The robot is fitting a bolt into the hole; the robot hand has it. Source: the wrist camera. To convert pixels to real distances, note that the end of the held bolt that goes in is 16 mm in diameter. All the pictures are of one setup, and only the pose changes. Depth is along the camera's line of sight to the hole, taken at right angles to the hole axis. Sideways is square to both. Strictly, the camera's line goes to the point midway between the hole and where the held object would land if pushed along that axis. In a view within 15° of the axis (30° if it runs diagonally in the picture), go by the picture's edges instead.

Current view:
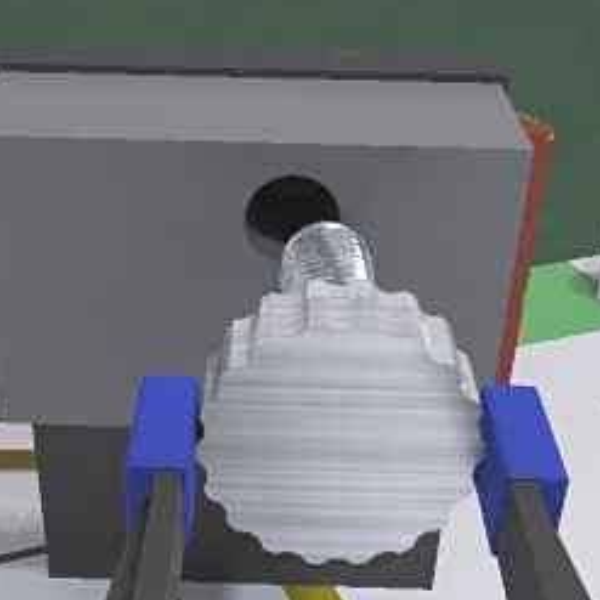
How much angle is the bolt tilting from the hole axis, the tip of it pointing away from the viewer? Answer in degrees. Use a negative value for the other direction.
1.2

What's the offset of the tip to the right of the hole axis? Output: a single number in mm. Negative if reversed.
5.6

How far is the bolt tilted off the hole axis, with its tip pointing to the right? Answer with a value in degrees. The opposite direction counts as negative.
-0.1

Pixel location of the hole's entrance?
(292, 221)

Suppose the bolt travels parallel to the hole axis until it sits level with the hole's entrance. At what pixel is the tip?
(324, 244)

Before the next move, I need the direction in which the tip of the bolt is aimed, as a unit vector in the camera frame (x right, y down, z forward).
[0.03, -0.56, 0.83]

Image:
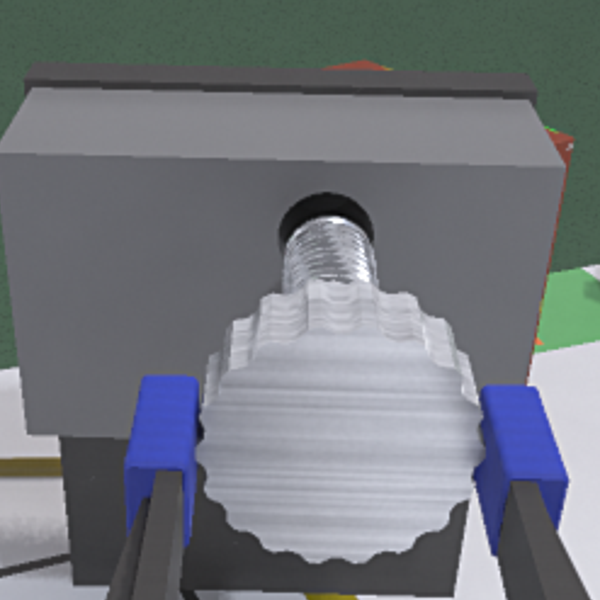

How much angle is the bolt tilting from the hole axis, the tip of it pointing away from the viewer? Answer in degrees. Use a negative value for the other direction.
0.1

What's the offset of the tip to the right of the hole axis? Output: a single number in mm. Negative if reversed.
0.3

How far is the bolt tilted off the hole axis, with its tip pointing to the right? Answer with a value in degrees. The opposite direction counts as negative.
0.4

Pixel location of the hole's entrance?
(325, 237)

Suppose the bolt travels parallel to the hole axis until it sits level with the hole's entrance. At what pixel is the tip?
(327, 237)

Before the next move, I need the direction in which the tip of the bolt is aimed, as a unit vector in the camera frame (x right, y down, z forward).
[0.04, -0.58, 0.82]

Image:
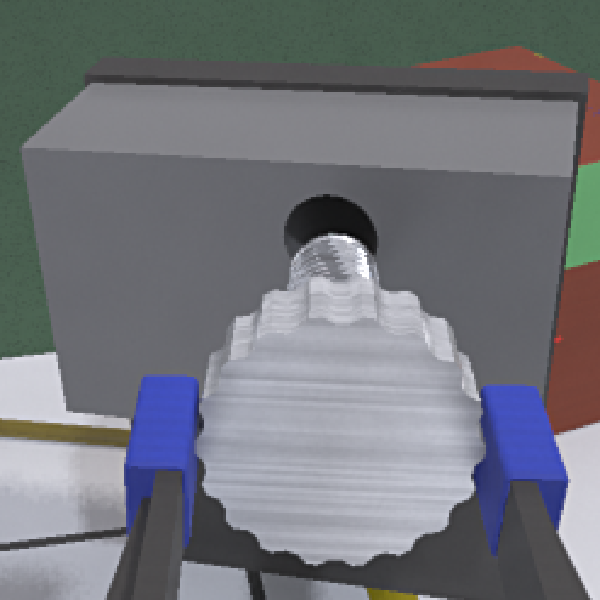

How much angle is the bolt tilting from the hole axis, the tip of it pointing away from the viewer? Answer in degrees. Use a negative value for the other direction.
9.5

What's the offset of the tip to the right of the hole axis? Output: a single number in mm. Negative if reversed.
3.1

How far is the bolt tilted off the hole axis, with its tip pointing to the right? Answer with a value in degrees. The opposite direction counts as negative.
-9.1

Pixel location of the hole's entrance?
(330, 239)

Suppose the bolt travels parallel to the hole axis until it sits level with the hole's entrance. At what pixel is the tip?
(342, 254)

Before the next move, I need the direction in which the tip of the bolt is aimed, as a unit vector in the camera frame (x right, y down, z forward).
[0.06, -0.52, 0.85]

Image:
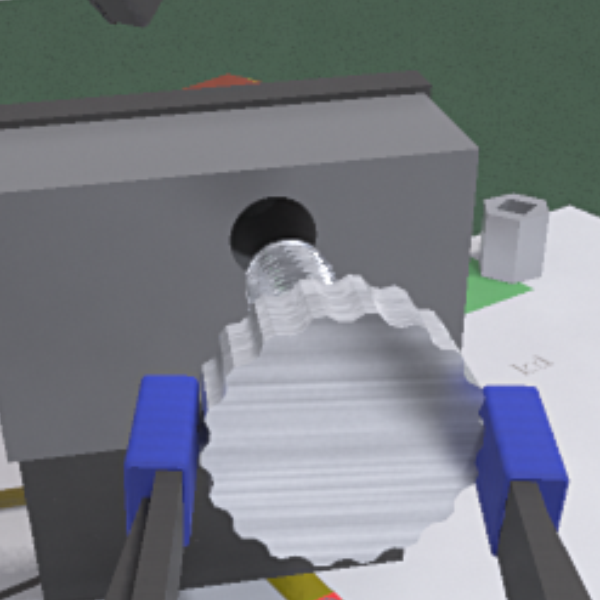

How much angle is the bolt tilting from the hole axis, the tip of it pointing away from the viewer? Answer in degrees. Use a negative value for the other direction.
5.3

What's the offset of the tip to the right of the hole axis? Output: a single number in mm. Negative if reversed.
-0.8

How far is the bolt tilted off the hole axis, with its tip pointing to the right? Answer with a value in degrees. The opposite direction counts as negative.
1.9

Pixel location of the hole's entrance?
(273, 238)

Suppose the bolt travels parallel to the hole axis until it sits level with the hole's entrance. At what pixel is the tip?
(264, 226)

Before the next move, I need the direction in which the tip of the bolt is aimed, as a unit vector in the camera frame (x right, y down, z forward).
[-0.09, -0.50, 0.86]

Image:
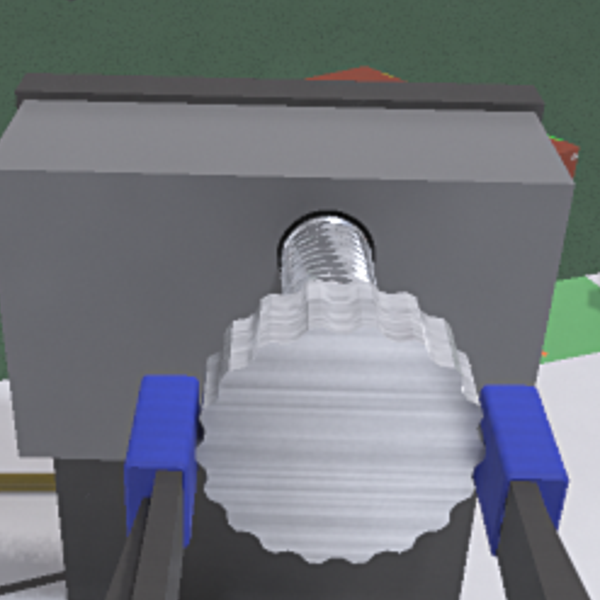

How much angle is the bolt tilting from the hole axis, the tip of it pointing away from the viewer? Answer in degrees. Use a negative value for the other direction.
0.0

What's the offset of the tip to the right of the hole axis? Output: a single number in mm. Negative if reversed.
0.0

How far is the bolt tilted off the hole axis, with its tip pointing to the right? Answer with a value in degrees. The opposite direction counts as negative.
0.0

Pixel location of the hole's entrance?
(326, 256)

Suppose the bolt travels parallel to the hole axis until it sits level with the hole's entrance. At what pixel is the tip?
(326, 256)

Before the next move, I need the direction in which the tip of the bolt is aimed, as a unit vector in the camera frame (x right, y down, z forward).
[0.03, -0.58, 0.82]

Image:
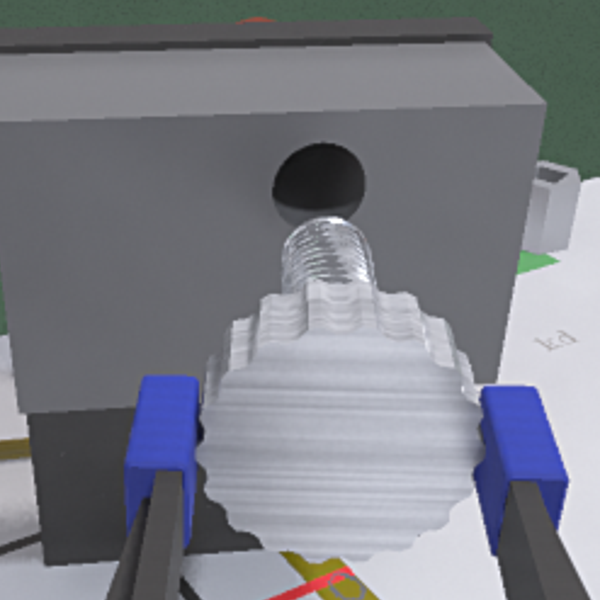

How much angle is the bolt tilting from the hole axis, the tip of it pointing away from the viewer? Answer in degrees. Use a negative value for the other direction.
5.5

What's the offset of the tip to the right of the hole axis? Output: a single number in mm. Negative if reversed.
-3.9

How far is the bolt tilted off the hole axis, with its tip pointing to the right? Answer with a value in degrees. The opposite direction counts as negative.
8.1

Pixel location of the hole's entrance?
(319, 188)

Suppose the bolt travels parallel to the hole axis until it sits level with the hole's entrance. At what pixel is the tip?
(310, 220)

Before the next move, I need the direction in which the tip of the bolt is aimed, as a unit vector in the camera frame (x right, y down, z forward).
[0.03, -0.58, 0.82]

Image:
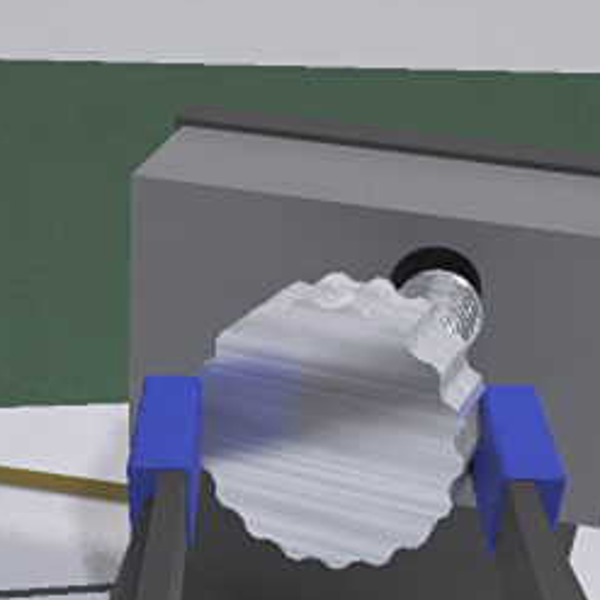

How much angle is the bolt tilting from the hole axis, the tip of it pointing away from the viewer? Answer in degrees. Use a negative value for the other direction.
4.4

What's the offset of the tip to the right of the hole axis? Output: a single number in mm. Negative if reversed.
1.6

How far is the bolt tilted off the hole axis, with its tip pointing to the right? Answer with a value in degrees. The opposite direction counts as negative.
12.1

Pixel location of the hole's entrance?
(434, 291)

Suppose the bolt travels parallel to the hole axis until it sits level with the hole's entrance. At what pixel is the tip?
(444, 287)

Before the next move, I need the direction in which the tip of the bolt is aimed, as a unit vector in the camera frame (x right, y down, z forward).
[0.41, -0.38, 0.83]

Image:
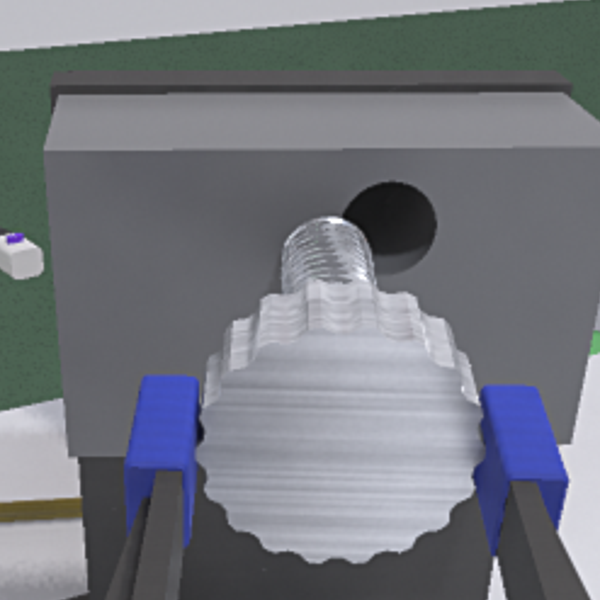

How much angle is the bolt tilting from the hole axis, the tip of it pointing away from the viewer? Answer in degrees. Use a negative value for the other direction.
-0.7

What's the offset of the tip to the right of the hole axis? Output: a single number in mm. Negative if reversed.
-11.7

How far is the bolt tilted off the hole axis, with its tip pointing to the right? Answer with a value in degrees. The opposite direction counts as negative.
6.6

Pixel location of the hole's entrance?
(387, 229)

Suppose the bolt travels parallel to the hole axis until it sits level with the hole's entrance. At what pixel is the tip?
(324, 252)

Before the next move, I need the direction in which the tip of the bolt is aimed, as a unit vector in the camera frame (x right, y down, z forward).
[0.03, -0.58, 0.82]
